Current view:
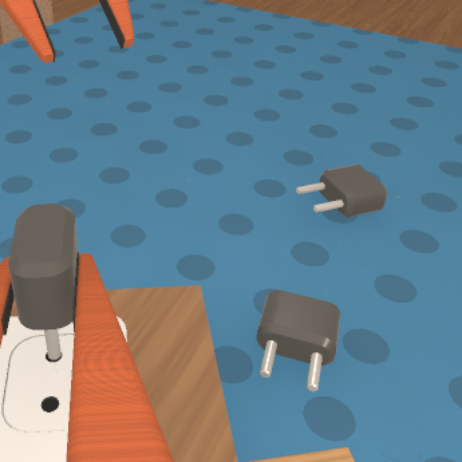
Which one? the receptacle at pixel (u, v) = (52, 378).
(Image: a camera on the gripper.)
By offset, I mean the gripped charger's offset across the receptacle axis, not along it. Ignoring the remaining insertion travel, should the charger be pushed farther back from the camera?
No.
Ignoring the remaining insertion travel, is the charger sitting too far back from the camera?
Yes.
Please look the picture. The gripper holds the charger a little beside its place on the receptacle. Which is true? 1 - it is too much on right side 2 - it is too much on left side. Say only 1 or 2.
1
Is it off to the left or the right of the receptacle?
right
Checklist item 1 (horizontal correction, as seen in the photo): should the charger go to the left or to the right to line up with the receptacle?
Left
